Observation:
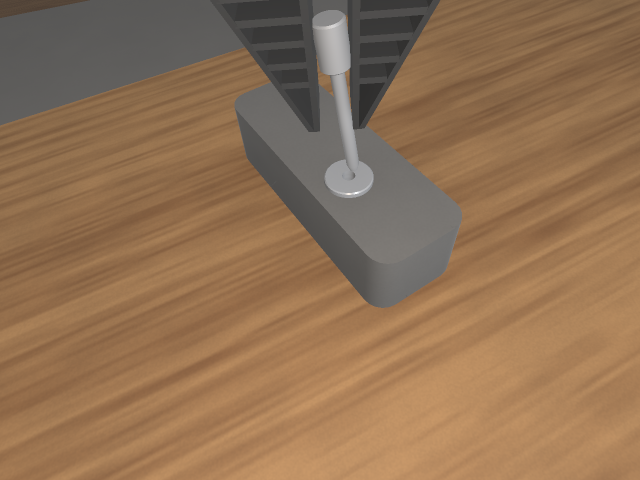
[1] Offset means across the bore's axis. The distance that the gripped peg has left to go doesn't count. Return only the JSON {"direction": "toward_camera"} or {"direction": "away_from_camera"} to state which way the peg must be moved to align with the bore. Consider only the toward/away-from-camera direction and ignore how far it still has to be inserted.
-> {"direction": "toward_camera"}

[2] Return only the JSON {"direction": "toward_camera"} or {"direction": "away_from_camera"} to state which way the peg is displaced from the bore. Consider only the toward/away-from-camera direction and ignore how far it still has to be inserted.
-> {"direction": "away_from_camera"}

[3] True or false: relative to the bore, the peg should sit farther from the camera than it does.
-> False

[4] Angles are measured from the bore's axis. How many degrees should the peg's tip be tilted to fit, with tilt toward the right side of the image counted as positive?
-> -8°

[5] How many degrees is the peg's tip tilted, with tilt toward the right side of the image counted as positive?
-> 8°

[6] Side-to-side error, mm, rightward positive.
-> 2 mm
